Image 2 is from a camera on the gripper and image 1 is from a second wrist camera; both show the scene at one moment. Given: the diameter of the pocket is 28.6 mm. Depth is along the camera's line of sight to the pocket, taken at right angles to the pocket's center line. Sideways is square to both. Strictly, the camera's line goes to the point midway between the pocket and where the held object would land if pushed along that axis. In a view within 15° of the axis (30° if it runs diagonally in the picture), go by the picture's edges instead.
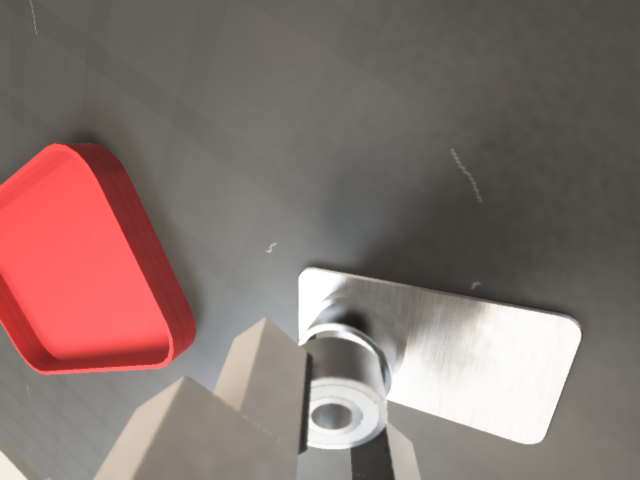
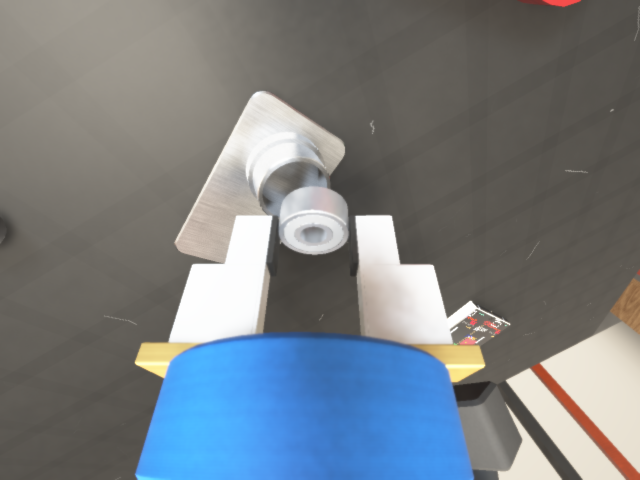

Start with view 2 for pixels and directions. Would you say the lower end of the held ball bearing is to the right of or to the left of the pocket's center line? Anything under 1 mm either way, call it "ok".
right

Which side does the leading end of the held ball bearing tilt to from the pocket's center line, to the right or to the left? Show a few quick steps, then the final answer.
Leading end at [314, 211]
10 mm back along its center line: [313, 229]
If it were straight, that would be at [321, 225]
The difference has a component of 9.1 px to the left
At about 2.52 px/mm, that's 9.1 / 2.52 = 3.6 mm
Its back end leans asin(3.6 / 10) = 21° that way, so its leading end points to the right
So: right

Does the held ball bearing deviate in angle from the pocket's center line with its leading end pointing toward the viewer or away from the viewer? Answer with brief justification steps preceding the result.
Leading end at [314, 211]
10 mm back along its center line: [313, 229]
If it were straight, that would be at [321, 225]
The difference has a component of 1.6 px away from the viewer
At about 1.86 px/mm, that's 1.6 / 1.86 = 0.9 mm
Its back end leans asin(0.9 / 10) = 5° that way, so its leading end points toward the viewer
So: toward

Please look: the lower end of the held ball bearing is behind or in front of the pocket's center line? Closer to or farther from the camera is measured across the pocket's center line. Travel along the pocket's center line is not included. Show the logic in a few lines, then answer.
View 2: leading end at [314, 211], pocket at [295, 192]
View 1: leading end at [331, 373], pocket at [341, 368]
Let g be the gap along the axis, d the offset away from view 2's camera, and s the offset to the right in view 2
s ≈ 3.5 mm
In view 2 it looks 10.3 mm out along the axis: 0.56 g + 0.83 d - 0.02 s = 10.3
In view 1 it looks 2.5 mm out along the axis: 0.71 g - 0.68 d - 0.2 s = 2.5
Solving: g = 10.0 mm, d = 5.7 mm
So: behind

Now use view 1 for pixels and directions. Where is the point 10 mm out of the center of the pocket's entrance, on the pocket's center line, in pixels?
[330, 391]

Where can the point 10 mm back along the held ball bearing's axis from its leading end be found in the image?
[331, 406]

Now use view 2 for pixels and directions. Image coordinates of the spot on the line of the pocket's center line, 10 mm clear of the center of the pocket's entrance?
[301, 205]

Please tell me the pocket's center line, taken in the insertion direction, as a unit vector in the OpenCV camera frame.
[-0.31, -0.63, 0.71]

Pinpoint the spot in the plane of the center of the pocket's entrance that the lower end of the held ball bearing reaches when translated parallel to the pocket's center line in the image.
[307, 198]

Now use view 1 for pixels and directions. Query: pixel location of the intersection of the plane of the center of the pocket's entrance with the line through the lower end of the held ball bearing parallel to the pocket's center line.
[342, 351]

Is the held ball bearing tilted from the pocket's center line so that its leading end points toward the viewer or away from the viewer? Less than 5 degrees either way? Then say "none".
none
